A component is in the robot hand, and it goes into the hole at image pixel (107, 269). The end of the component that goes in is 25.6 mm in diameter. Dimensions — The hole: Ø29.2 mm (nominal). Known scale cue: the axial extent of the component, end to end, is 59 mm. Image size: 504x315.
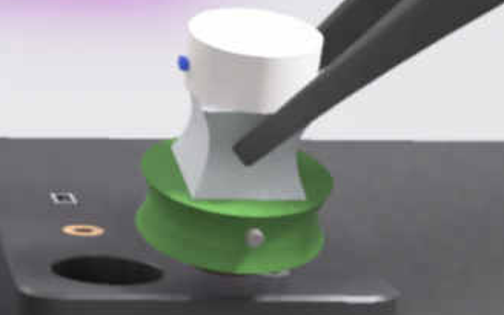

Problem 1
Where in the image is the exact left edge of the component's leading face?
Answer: (178, 248)
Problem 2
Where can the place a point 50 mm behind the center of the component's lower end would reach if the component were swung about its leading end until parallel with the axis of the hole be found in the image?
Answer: (241, 56)
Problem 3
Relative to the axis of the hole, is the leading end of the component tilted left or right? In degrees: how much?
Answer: left, 2 deg
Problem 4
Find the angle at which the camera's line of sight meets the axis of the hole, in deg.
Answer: 75 deg
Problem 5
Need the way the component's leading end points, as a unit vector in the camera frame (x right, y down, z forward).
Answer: [-0.08, 0.86, 0.50]
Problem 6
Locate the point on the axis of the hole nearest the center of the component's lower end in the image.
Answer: (108, 249)
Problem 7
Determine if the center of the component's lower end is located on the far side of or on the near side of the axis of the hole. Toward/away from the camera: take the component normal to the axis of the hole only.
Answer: far side
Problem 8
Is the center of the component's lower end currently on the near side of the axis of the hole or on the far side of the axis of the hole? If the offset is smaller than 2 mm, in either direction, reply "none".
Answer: far side
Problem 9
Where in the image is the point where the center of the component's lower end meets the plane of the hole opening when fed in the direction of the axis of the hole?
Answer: (224, 273)
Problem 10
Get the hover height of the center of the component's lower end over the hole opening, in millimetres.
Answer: 5.4 mm
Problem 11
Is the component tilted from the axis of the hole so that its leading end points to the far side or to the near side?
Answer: far side
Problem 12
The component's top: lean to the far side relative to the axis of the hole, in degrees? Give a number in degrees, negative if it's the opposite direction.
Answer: -14
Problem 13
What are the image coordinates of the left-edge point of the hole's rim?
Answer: (51, 265)
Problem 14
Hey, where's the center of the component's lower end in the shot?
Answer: (226, 253)
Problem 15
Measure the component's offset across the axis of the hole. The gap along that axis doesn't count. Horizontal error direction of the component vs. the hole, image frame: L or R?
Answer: R
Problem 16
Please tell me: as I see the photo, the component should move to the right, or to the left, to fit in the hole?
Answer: To the left
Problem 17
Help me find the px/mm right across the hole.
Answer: 3.9
